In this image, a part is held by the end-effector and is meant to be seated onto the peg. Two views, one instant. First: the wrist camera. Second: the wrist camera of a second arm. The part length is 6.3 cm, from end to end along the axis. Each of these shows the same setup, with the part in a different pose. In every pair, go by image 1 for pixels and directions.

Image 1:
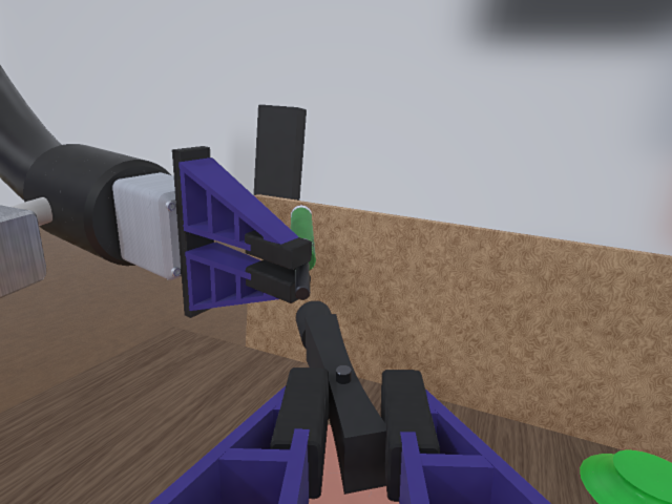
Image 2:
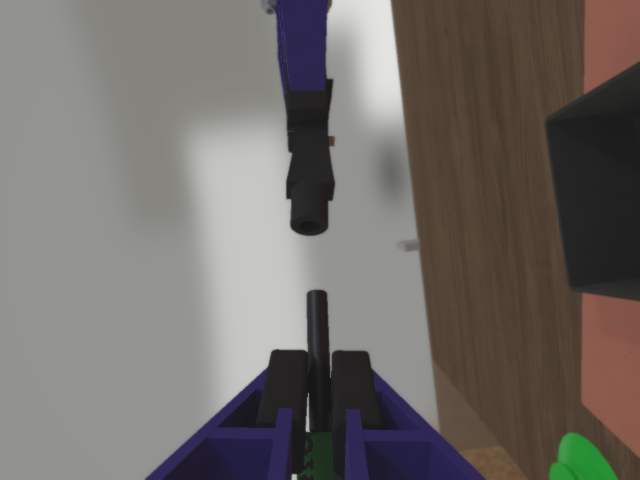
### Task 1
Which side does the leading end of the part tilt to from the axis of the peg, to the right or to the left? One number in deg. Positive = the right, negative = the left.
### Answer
-9
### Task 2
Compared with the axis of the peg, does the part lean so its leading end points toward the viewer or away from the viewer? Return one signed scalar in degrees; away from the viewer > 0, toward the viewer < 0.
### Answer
-3
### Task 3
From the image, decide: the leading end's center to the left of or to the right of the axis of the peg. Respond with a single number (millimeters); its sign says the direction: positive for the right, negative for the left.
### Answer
3
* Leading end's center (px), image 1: [313, 316]
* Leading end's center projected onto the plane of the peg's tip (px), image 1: [311, 289]
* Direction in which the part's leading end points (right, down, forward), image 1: [-0.22, -0.36, 0.90]

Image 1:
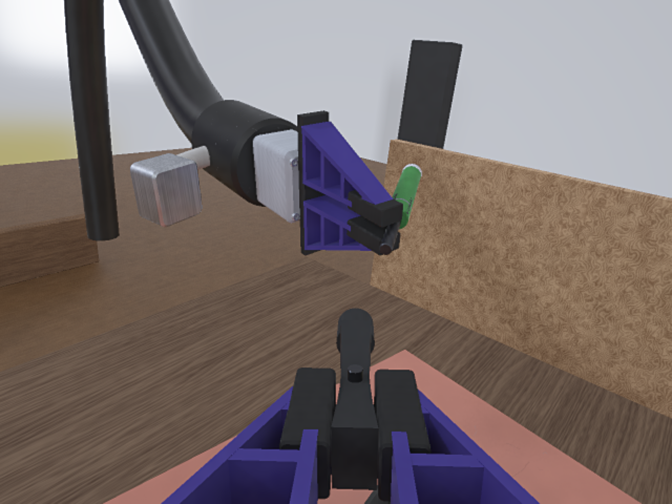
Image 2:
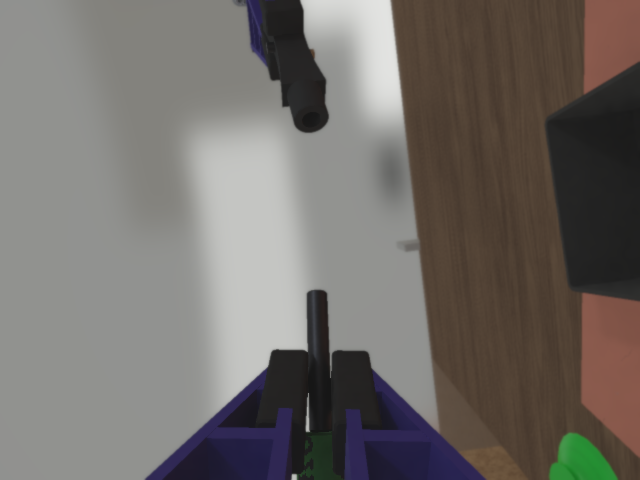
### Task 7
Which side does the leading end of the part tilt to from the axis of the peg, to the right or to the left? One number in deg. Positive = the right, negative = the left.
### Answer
-9
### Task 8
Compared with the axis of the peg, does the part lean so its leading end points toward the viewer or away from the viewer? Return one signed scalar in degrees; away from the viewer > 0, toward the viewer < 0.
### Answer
13
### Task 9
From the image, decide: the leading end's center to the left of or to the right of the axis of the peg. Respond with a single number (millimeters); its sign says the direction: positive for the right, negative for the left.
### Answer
-1
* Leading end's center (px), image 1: [355, 323]
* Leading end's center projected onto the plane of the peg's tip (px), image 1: [382, 249]
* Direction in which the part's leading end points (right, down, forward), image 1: [0.05, -0.30, 0.95]

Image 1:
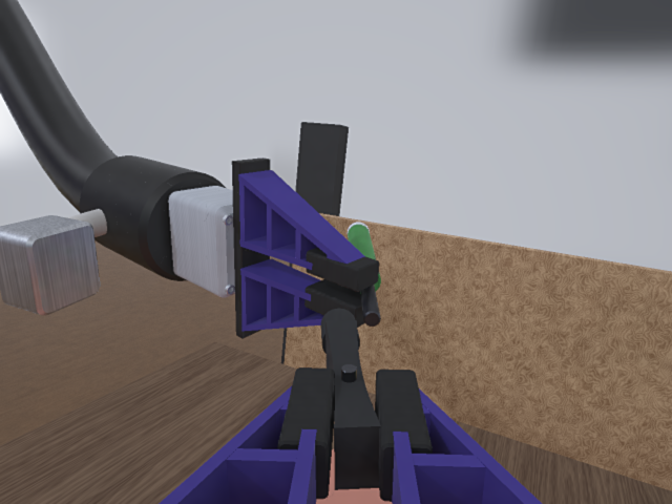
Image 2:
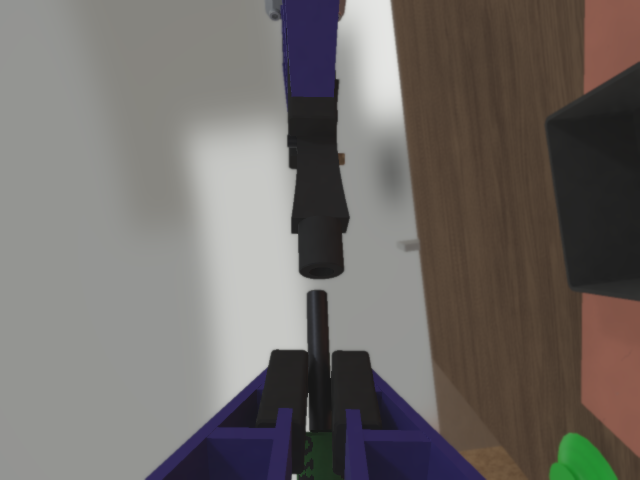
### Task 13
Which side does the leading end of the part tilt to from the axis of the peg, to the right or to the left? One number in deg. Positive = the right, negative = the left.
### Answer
-4
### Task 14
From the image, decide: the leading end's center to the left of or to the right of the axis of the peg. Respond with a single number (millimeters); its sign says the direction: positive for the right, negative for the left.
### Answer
-12
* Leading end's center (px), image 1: [338, 324]
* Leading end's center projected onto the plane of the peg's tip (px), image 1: [338, 321]
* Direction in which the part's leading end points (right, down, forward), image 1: [-0.06, -0.29, 0.95]

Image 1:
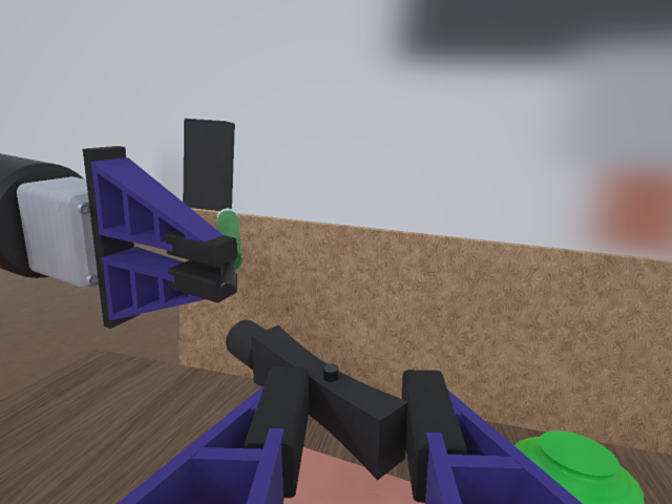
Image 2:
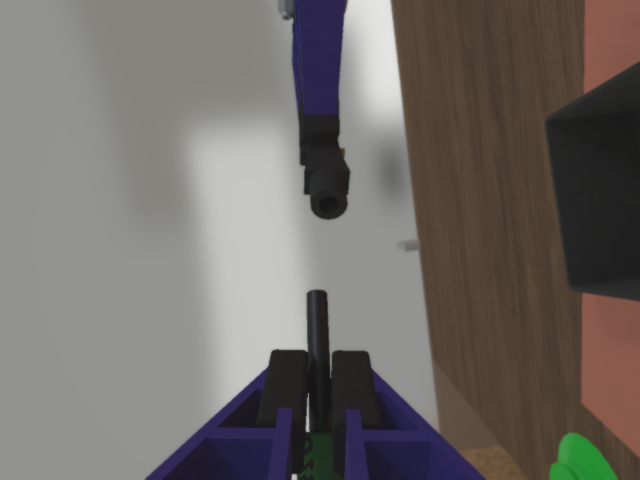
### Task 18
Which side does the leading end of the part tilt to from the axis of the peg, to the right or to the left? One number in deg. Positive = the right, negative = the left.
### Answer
-30
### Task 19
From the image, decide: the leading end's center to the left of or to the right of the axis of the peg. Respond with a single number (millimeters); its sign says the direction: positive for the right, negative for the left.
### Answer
4
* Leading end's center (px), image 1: [242, 337]
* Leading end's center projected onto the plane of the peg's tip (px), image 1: [239, 301]
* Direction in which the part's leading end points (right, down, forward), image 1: [-0.67, -0.23, 0.70]

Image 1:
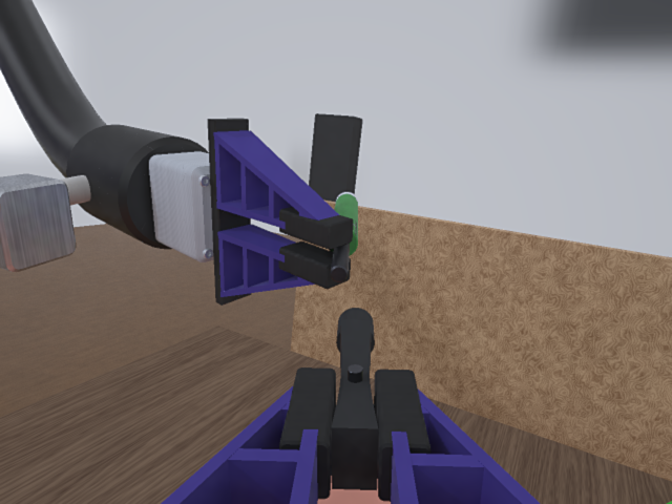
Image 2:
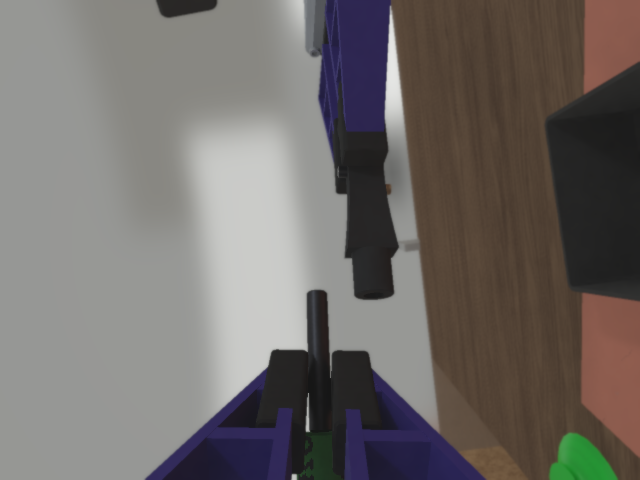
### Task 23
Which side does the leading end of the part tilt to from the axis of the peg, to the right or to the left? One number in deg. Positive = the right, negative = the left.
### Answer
0
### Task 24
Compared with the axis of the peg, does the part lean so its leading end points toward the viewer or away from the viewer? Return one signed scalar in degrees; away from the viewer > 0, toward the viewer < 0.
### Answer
0
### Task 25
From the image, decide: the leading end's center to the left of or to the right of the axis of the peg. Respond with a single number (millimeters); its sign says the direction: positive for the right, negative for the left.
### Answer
6
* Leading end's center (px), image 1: [355, 323]
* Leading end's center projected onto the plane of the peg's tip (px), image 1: [355, 323]
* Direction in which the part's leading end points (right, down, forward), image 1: [0.05, -0.30, 0.95]

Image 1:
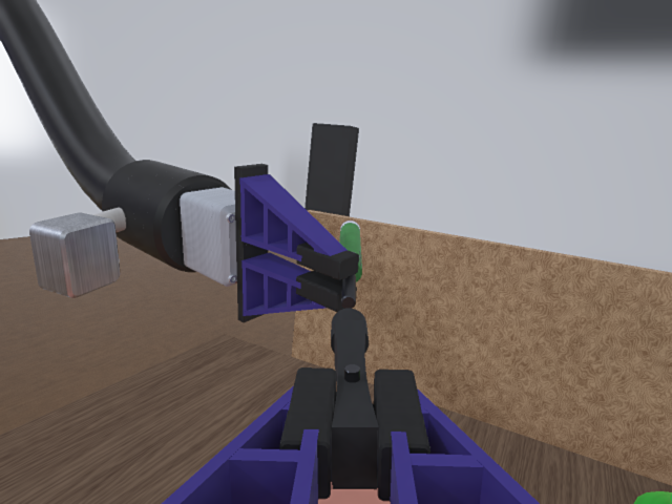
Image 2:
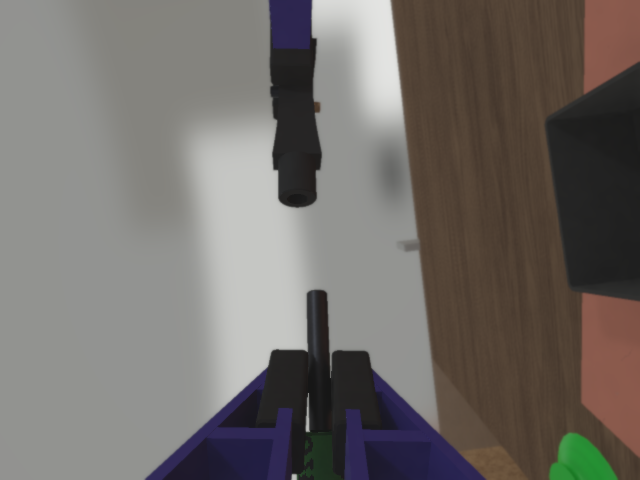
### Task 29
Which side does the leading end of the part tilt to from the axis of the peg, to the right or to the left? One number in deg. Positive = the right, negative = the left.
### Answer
-2
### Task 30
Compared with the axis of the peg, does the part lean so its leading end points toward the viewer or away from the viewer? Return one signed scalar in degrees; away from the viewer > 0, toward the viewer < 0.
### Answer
0
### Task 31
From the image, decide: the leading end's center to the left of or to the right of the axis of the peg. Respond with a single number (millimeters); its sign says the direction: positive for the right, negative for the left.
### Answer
0
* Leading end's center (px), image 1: [348, 324]
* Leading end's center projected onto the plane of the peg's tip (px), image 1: [349, 291]
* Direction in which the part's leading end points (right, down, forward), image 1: [0.01, -0.29, 0.96]
